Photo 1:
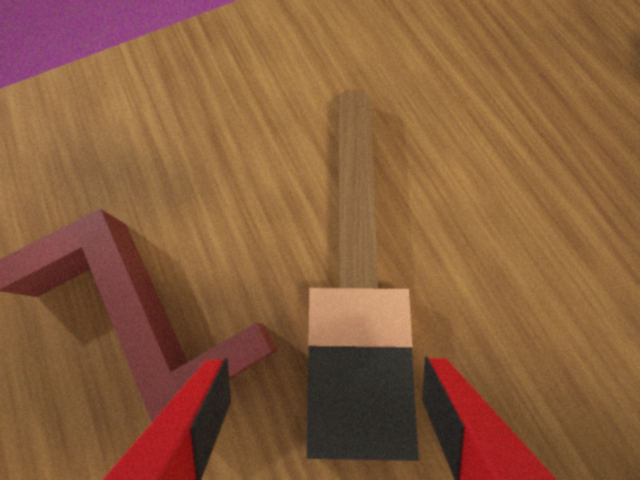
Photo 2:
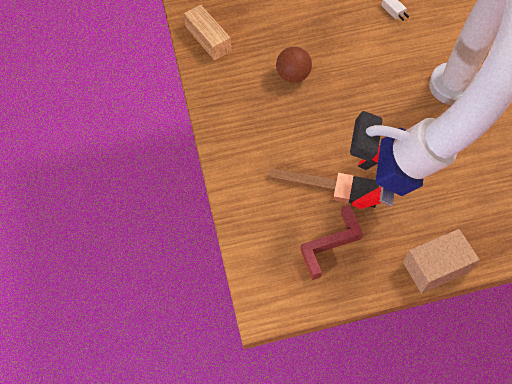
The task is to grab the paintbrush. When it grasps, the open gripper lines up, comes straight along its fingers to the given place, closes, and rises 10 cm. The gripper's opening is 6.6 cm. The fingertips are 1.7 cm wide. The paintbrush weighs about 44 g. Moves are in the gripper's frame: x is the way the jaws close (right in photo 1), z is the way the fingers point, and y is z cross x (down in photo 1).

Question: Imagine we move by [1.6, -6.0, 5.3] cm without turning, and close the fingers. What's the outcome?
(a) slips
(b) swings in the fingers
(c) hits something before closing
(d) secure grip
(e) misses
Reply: e
